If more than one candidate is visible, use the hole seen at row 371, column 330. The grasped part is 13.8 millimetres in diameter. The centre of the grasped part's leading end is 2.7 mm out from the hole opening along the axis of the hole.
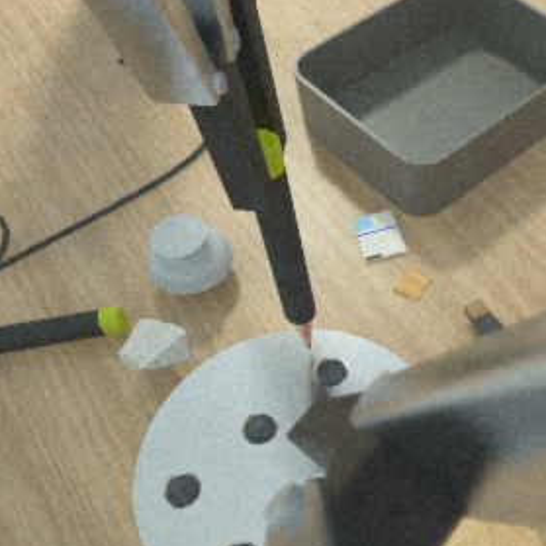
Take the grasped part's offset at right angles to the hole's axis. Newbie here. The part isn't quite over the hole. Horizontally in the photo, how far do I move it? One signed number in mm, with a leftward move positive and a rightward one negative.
-6.5 mm
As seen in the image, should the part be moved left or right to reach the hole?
Right
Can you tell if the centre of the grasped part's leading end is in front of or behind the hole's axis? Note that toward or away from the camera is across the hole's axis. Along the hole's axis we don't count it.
Behind
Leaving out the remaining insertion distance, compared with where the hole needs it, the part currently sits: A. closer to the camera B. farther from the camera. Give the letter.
B
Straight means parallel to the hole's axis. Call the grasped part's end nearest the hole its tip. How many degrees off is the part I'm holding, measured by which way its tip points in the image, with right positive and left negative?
-2°
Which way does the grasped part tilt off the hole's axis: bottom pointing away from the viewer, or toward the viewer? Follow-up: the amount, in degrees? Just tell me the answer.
Toward, 5°
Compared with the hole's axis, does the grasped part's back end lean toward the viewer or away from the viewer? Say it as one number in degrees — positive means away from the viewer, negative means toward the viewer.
+5
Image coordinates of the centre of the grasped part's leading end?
[309, 348]
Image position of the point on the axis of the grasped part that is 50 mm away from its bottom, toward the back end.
[290, 271]
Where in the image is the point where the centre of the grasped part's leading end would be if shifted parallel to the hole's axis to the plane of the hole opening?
[310, 351]
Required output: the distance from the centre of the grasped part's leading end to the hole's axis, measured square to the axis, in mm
14.9 mm
